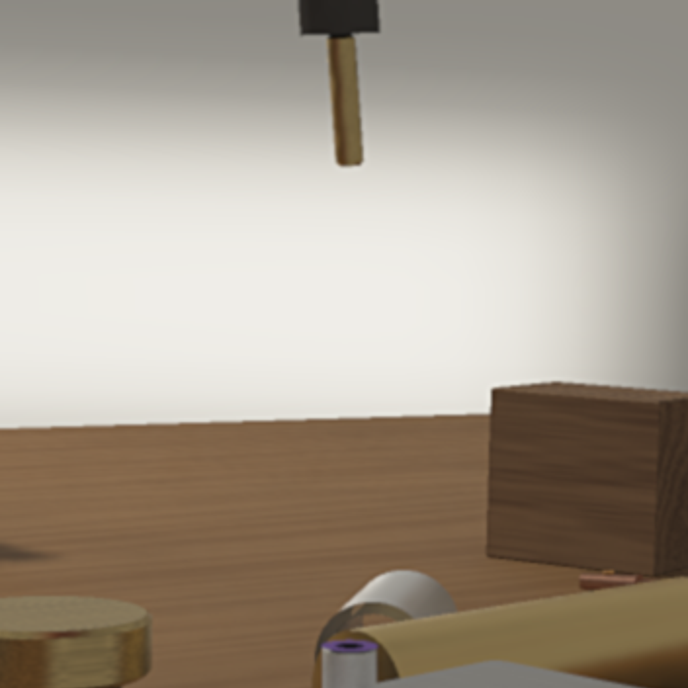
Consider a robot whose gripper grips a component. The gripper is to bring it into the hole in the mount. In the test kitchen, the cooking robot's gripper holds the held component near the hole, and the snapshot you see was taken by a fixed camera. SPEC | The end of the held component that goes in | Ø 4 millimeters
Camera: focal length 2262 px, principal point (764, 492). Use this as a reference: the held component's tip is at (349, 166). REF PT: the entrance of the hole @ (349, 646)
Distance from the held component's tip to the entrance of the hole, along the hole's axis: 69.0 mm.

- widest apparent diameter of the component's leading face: 20 px
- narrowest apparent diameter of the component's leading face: 1 px
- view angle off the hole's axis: 79°
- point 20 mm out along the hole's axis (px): (352, 509)
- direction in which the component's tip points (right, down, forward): [0.03, 0.98, 0.20]
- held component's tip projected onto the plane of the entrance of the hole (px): (340, 653)
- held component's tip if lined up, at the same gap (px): (359, 167)

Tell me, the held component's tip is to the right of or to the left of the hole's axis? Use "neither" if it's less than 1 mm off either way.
left

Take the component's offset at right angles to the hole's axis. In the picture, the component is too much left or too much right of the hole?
Too much left

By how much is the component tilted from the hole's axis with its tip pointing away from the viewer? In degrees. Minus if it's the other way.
4

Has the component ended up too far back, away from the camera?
No

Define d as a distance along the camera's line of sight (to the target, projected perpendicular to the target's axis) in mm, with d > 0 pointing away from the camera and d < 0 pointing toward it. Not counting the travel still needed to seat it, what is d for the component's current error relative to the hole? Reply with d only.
-5.4
